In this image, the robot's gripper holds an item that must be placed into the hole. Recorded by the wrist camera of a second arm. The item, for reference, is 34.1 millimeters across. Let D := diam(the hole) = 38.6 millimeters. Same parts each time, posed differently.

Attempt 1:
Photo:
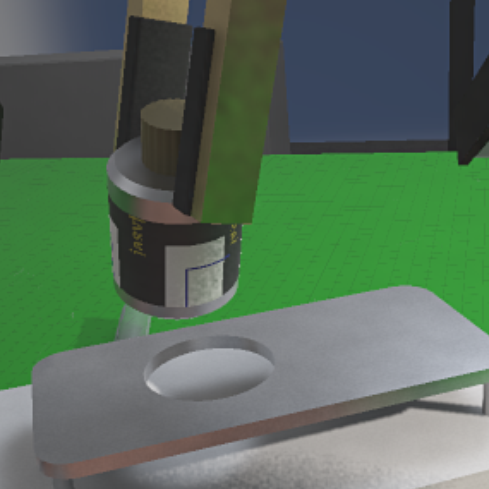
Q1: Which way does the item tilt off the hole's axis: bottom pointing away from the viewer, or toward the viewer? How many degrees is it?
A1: away, 16 degrees
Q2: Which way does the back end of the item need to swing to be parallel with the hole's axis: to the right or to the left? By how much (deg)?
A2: left, 6 degrees
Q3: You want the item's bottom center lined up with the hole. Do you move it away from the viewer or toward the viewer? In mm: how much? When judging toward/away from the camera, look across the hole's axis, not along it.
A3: away, 2.0 mm

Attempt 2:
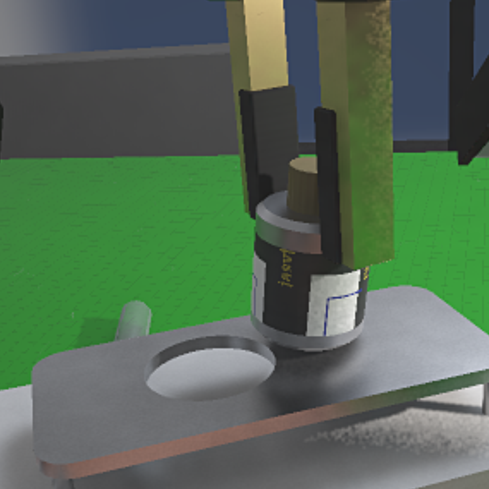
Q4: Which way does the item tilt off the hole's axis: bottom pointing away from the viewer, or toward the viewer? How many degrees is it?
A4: away, 2 degrees
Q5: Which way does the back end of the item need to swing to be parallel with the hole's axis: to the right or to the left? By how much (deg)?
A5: left, 7 degrees
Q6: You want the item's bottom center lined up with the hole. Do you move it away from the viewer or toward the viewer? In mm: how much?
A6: toward, 13.0 mm

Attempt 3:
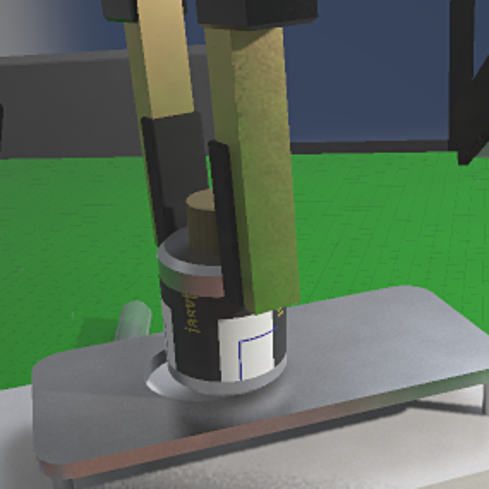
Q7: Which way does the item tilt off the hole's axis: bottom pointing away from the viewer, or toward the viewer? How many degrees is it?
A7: away, 4 degrees
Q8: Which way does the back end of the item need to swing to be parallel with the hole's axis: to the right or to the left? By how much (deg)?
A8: left, 3 degrees
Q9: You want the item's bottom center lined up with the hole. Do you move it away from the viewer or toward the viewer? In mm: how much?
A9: away, 3.7 mm

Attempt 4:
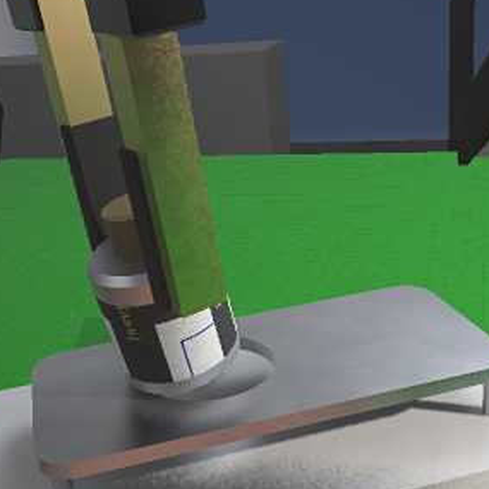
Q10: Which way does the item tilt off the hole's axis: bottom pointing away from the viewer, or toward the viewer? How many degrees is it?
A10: away, 8 degrees
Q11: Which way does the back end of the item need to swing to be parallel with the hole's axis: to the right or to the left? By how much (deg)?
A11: right, 8 degrees
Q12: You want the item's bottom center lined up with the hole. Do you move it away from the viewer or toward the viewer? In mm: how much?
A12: away, 0.2 mm

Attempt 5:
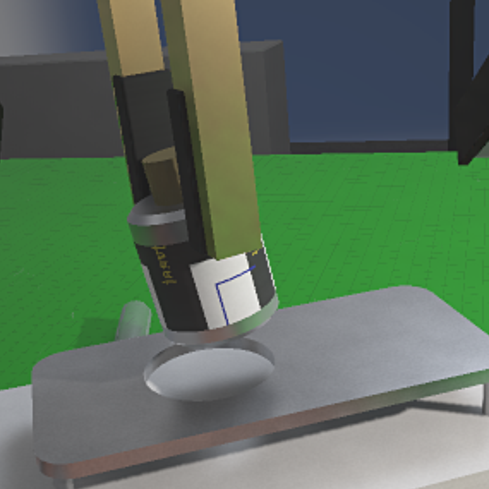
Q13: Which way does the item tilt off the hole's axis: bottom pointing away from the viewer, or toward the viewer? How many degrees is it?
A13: toward, 2 degrees
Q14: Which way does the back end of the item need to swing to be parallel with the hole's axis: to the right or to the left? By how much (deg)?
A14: right, 9 degrees
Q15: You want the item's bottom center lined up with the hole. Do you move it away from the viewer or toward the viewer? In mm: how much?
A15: toward, 1.7 mm

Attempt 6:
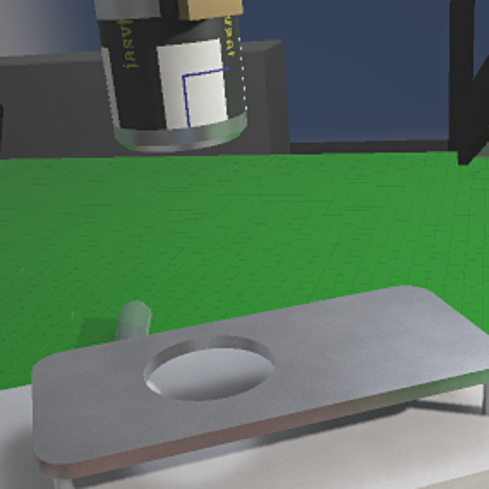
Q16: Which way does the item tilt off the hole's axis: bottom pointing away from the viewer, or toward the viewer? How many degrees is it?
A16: 0 degrees
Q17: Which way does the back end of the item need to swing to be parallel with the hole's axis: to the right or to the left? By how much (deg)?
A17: 0 degrees
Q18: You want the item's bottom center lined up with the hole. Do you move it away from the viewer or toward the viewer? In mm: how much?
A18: 0.0 mm

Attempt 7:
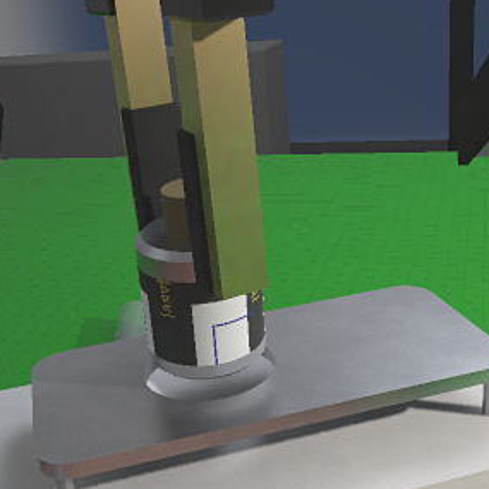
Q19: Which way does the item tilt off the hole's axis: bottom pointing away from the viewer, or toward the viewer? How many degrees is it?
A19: away, 4 degrees
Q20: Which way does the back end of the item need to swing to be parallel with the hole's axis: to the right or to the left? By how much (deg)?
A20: left, 1 degree
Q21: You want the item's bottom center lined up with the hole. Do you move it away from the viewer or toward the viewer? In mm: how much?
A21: toward, 2.8 mm

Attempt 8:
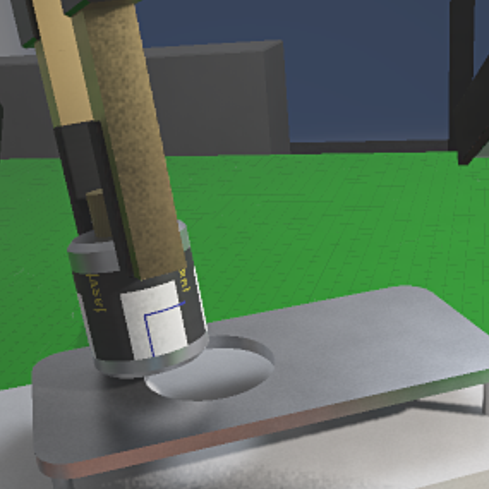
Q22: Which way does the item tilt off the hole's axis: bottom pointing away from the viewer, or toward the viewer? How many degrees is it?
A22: toward, 9 degrees
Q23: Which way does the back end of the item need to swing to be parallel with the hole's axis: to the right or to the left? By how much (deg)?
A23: right, 4 degrees
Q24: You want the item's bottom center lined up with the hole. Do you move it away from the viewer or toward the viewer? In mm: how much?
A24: toward, 5.0 mm
